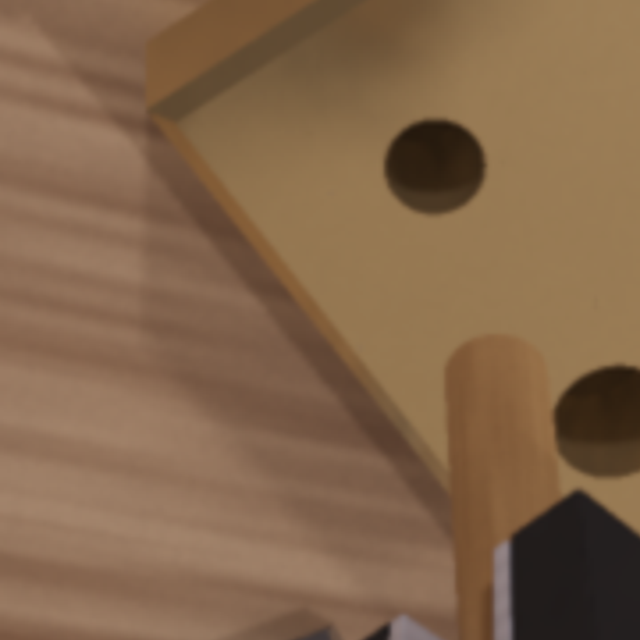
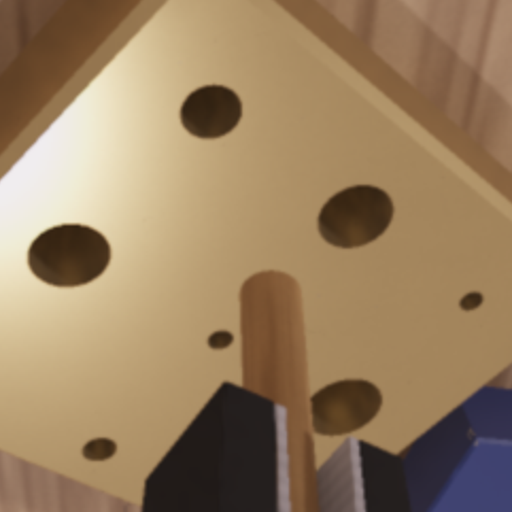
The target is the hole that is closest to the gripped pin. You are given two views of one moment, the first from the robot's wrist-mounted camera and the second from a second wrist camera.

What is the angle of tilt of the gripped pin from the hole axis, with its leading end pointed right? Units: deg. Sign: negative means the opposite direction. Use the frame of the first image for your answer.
6

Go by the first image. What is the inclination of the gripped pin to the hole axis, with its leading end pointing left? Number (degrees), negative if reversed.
-6

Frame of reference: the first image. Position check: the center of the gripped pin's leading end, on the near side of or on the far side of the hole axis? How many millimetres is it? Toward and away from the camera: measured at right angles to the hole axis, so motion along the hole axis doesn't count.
0 mm

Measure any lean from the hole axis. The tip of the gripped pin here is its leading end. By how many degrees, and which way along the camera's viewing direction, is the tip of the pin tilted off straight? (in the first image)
9° toward the camera

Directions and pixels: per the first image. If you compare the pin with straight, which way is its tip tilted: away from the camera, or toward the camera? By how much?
Toward the camera, 9 degrees
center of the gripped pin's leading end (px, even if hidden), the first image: [495, 368]
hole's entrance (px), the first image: [435, 167]
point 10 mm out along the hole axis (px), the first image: [449, 222]
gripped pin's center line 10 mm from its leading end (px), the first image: [503, 470]
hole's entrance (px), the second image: [211, 112]
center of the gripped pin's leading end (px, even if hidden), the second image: [270, 290]
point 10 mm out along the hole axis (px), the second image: [228, 161]
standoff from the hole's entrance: 32 mm
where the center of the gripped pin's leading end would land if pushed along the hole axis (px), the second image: [210, 117]
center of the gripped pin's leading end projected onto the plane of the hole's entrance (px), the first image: [443, 170]
